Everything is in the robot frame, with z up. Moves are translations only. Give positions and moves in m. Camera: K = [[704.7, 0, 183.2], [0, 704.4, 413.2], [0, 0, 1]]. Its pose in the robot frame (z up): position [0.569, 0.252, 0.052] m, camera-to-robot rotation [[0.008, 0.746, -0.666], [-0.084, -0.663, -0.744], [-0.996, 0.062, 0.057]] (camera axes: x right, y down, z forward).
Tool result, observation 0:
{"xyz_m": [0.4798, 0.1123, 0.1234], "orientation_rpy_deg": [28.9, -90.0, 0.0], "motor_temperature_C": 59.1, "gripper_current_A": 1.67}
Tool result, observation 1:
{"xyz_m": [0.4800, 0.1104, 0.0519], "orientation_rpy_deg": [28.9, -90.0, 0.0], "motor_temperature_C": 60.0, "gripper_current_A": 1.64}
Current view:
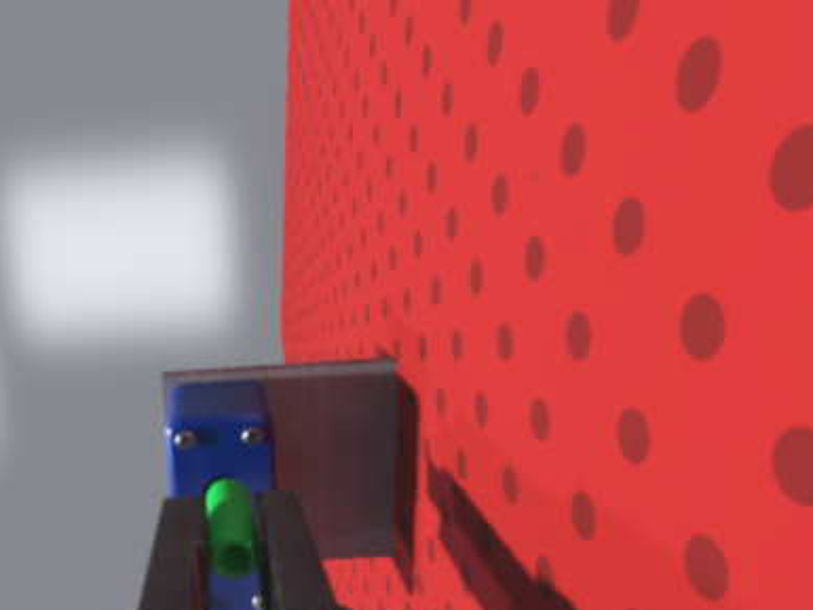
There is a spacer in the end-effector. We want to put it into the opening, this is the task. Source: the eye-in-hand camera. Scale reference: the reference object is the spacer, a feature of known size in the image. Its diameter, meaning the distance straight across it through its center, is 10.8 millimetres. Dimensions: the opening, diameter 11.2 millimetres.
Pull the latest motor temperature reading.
60.0 C
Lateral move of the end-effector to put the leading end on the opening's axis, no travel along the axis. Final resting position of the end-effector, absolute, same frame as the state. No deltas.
[0.4822, 0.1064, 0.0529]
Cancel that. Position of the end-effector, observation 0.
[0.4798, 0.1123, 0.1234]
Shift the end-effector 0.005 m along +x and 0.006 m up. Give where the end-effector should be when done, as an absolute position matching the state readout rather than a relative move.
[0.4850, 0.1104, 0.0579]
